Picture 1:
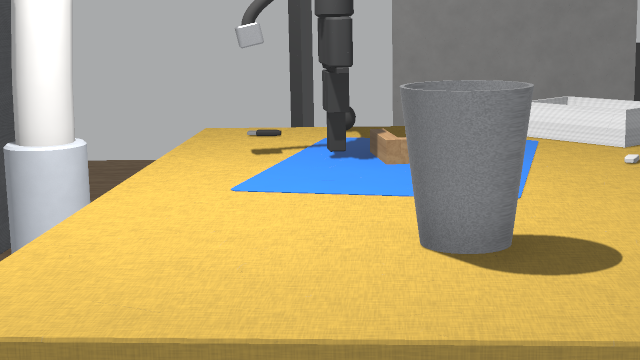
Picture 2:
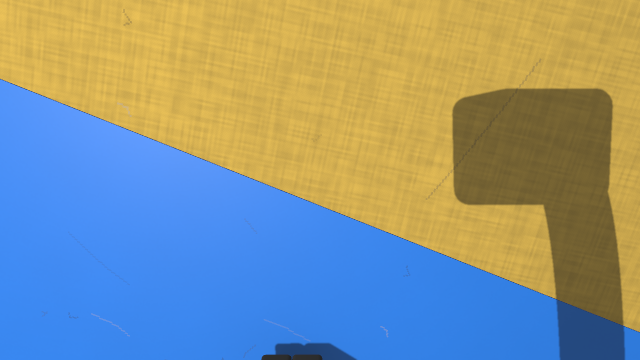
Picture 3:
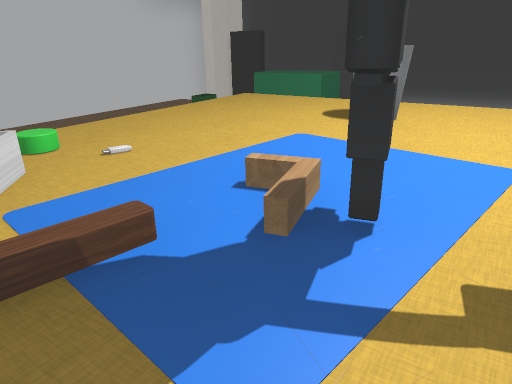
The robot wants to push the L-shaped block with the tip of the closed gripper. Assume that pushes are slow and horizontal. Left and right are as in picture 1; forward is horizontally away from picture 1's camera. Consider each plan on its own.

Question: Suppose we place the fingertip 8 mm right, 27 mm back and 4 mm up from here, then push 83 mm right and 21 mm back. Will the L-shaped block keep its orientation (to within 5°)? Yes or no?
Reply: No

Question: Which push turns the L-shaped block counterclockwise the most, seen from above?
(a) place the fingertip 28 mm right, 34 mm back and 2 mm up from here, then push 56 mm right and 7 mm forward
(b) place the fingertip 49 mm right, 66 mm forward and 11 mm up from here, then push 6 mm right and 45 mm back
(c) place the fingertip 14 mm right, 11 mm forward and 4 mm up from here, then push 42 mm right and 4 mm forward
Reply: (a)

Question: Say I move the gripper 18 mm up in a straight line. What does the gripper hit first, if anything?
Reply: Nothing

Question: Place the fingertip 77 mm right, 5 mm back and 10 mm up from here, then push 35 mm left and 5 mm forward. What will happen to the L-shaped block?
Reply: It slides, and turns counterclockwise by about 15° (seen from above).

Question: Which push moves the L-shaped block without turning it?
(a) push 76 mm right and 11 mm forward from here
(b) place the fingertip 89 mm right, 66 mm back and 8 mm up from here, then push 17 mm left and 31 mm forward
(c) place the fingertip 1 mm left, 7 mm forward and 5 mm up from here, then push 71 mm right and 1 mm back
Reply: (b)

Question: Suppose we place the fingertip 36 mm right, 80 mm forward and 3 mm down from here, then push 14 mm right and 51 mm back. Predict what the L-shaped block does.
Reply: It slides along with almost no turn.
